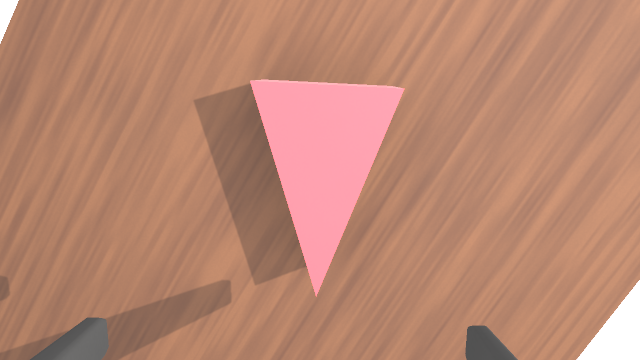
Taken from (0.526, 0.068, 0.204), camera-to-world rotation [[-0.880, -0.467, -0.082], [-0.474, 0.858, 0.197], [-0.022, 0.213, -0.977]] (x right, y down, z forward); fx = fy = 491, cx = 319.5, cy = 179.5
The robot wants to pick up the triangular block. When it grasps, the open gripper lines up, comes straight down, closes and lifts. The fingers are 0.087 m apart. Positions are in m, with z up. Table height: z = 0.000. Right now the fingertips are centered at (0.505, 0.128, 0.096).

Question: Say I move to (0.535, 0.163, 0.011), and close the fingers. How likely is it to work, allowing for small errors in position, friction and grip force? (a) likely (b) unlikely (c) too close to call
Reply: b

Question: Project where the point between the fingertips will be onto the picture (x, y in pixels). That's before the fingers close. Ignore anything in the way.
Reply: (202, 266)

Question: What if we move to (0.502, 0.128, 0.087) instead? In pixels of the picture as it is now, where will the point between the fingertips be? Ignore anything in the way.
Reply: (300, 326)

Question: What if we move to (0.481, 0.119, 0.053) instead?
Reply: (376, 277)

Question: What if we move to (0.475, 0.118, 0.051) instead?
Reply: (393, 282)

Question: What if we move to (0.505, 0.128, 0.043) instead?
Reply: (299, 256)
